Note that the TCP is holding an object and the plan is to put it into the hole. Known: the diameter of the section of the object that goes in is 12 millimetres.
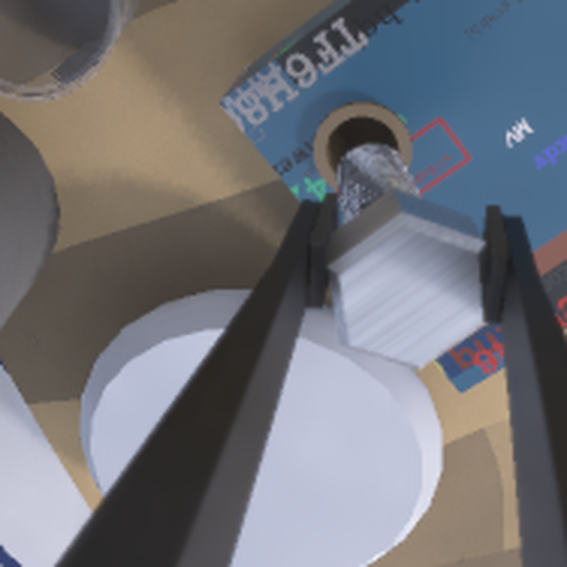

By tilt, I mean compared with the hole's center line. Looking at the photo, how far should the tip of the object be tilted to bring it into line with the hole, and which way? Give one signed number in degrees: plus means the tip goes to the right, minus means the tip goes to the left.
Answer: 7°
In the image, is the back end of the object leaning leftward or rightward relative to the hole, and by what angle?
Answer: Rightward, 7°
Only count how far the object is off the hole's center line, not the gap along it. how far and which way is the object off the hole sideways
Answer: 1.7 mm right
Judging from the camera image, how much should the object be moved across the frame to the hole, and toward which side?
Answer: 1.7 mm toward the left
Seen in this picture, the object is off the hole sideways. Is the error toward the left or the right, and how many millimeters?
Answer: Toward the right, 1.7 mm
